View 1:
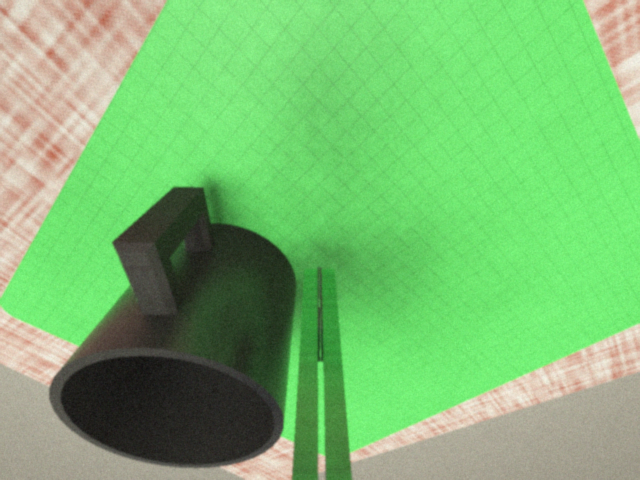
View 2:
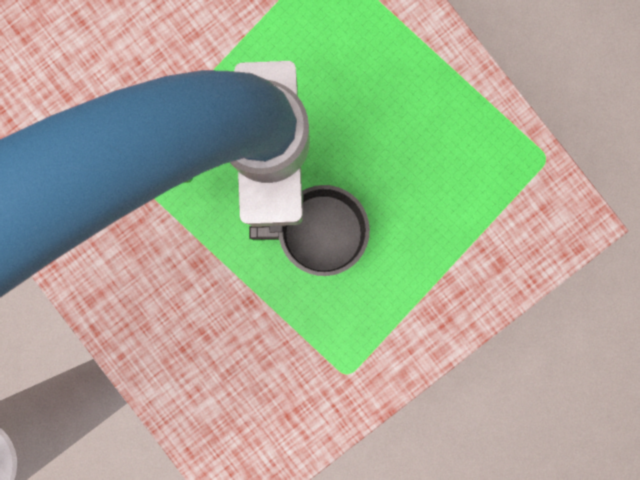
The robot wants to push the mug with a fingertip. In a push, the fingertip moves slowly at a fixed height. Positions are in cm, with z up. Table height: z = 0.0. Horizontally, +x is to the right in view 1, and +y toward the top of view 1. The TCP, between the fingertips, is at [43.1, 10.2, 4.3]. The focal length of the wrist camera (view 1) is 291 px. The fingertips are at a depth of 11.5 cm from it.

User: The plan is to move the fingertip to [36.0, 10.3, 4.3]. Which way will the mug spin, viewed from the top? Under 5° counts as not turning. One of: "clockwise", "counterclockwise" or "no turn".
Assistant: counterclockwise
